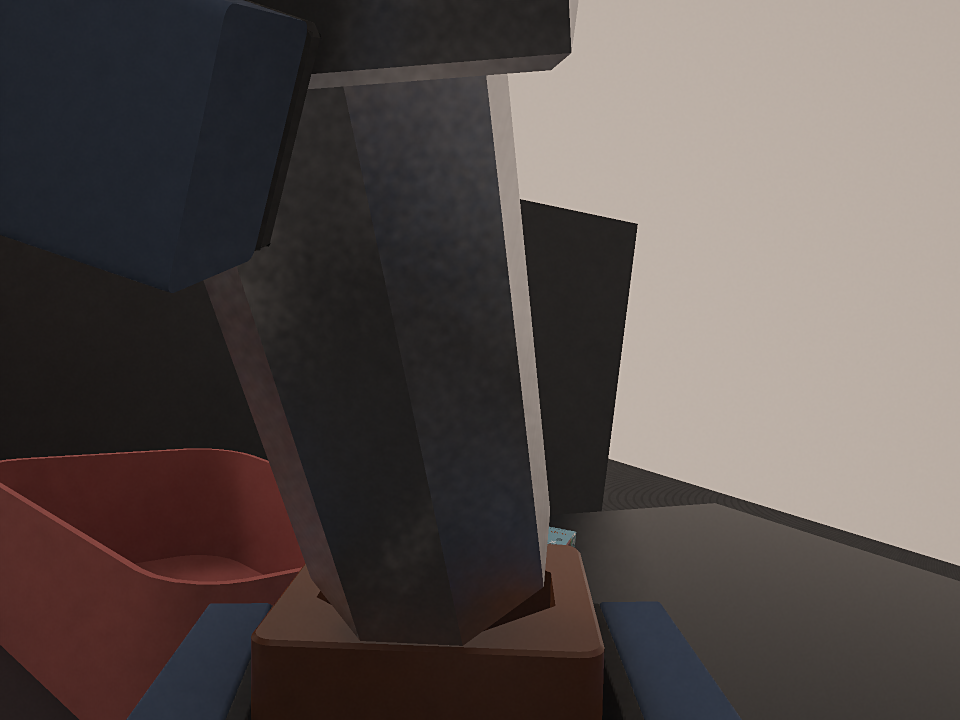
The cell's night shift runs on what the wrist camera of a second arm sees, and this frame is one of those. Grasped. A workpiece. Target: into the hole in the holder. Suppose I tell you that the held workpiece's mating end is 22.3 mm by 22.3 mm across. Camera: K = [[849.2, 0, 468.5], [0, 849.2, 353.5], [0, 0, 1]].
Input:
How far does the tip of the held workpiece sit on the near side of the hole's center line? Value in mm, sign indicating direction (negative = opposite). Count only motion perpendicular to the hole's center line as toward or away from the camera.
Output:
7
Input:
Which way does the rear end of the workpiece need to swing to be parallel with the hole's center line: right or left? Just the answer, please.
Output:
right
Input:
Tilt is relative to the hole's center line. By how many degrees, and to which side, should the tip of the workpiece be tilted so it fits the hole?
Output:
9° to the left
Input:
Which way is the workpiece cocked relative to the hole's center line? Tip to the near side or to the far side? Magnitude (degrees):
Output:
32° to the far side
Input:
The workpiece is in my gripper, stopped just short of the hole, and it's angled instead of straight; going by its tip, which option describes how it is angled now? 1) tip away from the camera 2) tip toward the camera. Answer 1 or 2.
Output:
1
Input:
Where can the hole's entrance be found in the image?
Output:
[439, 584]
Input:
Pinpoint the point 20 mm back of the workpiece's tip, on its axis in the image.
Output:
[397, 384]
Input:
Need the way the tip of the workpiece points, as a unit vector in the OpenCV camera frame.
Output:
[0.12, 0.80, 0.59]
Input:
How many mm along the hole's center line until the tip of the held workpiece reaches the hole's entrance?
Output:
6 mm
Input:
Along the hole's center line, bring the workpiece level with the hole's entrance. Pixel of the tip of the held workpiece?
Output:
[431, 609]
